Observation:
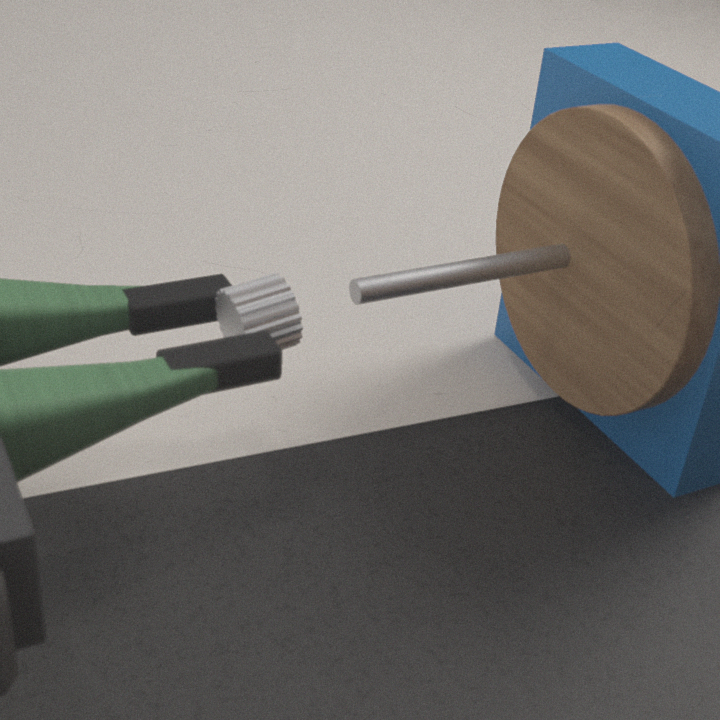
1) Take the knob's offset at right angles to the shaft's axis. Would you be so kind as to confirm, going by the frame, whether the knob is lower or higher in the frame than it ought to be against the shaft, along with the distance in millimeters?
Lower, 1.1 mm
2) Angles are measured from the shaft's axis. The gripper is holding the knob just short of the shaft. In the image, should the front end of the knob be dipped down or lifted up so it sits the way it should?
down
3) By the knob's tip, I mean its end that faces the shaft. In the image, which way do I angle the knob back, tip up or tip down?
Tip down
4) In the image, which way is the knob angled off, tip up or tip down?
Tip up
